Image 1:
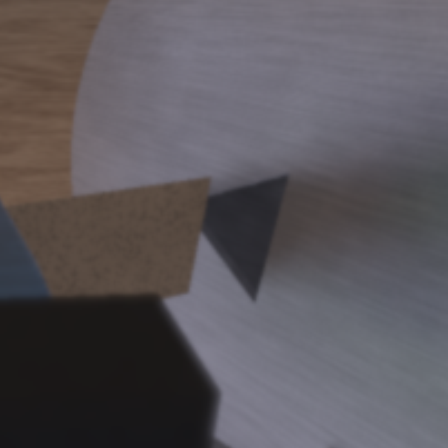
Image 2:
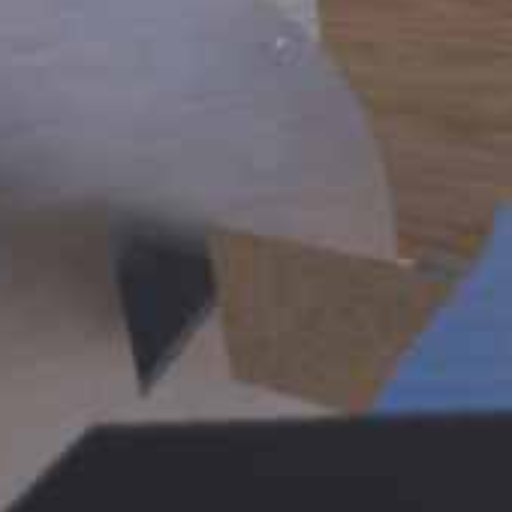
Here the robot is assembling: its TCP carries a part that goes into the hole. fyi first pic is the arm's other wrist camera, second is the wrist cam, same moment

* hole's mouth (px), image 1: [237, 227]
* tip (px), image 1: [175, 224]
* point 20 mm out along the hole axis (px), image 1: [182, 235]
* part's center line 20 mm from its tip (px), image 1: [117, 234]
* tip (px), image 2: [251, 287]
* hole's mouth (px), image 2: [170, 301]
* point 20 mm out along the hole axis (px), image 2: [245, 323]
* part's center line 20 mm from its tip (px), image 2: [328, 306]
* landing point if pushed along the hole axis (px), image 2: [210, 275]
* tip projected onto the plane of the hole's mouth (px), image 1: [205, 220]

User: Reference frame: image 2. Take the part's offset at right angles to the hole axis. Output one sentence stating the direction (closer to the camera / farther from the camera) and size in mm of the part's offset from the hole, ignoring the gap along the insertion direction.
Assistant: The part is 8.1 mm farther from the camera.

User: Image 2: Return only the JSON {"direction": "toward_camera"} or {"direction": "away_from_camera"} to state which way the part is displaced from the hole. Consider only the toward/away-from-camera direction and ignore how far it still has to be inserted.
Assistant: {"direction": "away_from_camera"}

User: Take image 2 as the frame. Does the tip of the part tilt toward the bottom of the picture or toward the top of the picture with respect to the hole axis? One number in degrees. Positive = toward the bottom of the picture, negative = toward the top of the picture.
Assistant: 1

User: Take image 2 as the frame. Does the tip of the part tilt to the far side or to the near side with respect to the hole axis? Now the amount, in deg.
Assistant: 1° to the far side
